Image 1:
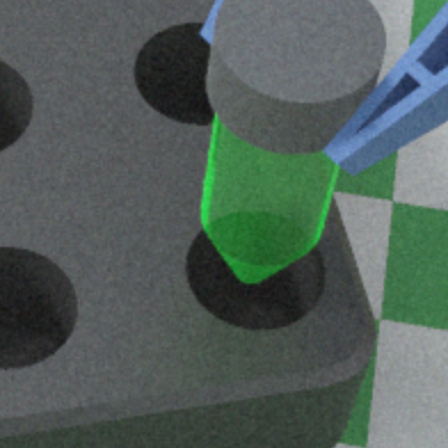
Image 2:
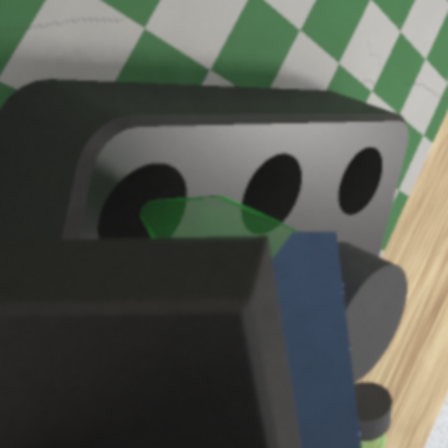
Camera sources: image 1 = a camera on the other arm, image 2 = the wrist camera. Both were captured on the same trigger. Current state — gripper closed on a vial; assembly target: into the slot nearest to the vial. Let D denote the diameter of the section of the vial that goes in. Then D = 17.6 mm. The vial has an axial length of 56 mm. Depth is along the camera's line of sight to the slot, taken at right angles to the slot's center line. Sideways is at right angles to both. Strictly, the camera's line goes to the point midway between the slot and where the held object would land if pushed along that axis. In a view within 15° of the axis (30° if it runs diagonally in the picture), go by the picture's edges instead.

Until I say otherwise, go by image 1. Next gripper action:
It's lined up and straight, so push it straight in.
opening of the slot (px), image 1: (255, 269)
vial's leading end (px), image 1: (250, 271)
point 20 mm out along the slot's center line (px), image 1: (271, 195)
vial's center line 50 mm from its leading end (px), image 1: (293, 65)
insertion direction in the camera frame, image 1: [0.00, 0.54, 0.84]
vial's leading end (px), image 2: (149, 210)
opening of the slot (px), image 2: (145, 212)
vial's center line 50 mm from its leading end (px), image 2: (343, 309)
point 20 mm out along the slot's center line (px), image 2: (214, 248)
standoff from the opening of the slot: 0.2 mm
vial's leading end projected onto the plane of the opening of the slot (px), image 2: (149, 210)
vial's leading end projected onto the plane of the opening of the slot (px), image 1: (250, 272)
